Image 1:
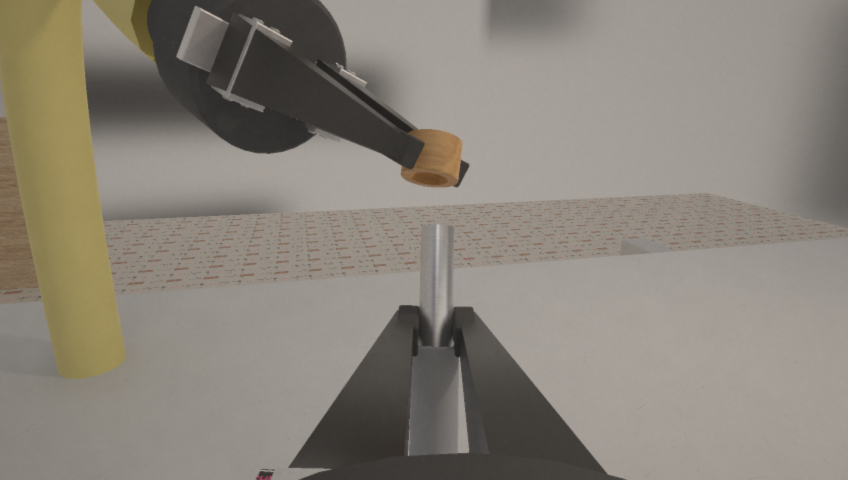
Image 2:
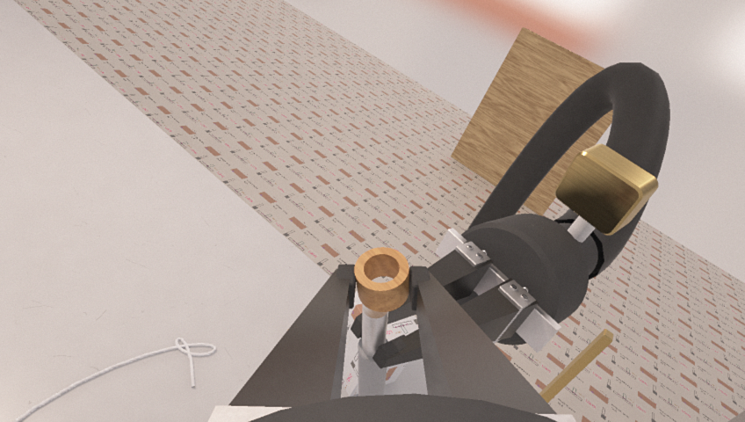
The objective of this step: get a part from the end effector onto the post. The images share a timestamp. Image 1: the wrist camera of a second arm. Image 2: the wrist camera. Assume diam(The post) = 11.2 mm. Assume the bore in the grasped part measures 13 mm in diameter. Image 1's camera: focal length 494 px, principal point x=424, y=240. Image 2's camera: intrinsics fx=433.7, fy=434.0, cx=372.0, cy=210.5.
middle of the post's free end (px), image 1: x=437, y=227
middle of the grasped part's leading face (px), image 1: x=429, y=178
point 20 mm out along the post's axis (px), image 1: x=438, y=170
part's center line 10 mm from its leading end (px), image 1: x=432, y=151
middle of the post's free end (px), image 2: x=375, y=306
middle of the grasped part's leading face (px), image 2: x=383, y=290
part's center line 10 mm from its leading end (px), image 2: x=382, y=274
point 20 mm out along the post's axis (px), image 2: x=377, y=280
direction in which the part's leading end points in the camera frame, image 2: [0.07, 0.71, 0.70]
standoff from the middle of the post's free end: 16.6 mm
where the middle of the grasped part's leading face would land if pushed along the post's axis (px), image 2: x=381, y=311
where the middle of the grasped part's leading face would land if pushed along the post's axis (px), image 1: x=428, y=226

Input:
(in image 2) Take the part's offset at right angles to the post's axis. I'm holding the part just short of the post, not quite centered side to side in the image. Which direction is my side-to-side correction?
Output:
Leftward.

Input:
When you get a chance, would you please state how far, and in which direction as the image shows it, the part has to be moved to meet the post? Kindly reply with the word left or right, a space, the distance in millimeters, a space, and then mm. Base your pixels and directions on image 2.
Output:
left 2.7 mm

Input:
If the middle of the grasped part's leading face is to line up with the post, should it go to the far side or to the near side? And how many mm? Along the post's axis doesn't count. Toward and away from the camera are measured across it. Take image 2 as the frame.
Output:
2.1 mm to the far side

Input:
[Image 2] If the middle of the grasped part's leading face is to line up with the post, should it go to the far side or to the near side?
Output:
far side

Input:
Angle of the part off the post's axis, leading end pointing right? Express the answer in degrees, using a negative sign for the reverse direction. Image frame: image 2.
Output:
5

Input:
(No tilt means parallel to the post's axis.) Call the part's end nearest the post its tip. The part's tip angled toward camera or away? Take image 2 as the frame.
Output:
toward

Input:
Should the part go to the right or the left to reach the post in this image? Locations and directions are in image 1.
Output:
The right

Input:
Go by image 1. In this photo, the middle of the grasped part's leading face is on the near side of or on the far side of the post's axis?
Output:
near side

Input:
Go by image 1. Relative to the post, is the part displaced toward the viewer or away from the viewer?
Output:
Toward the viewer
